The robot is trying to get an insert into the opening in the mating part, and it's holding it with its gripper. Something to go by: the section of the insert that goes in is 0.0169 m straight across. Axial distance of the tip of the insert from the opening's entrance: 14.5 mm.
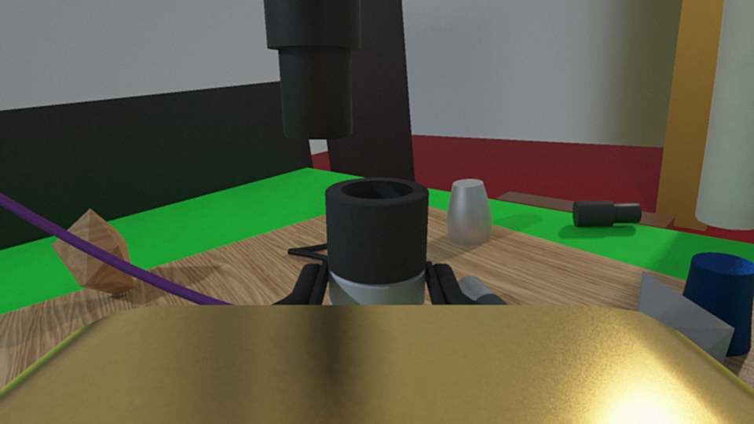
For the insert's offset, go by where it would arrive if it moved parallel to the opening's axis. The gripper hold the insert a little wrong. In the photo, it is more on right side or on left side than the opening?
Left side
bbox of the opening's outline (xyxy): [340, 180, 413, 199]
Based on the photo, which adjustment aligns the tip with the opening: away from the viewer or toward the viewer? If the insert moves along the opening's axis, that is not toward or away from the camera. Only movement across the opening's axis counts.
away
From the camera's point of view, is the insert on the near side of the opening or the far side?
The near side.
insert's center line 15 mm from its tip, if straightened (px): (315, 71)
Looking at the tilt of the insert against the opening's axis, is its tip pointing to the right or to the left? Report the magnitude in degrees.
0°
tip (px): (318, 135)
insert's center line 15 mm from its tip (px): (315, 71)
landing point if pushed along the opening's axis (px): (321, 191)
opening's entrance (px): (377, 189)
